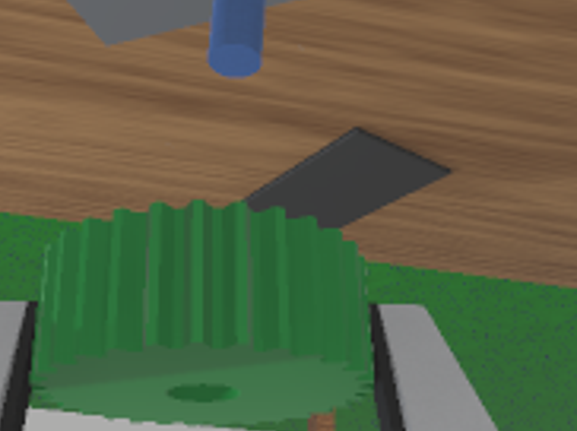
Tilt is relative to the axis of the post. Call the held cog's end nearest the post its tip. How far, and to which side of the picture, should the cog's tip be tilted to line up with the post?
4.5° to the right
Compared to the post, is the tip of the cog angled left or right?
Left.
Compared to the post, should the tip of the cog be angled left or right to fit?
Right.
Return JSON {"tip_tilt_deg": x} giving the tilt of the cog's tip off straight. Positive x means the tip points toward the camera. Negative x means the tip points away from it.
{"tip_tilt_deg": -1.6}
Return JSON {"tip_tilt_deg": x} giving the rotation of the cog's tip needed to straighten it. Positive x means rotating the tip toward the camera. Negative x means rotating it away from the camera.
{"tip_tilt_deg": 1.6}
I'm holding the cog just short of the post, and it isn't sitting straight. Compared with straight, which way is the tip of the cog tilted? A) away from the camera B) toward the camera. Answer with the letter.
A
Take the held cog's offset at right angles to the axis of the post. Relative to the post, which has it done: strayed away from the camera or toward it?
away
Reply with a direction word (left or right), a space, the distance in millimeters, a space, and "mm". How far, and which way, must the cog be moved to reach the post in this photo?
right 1.9 mm
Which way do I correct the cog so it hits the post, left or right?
right
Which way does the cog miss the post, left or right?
left
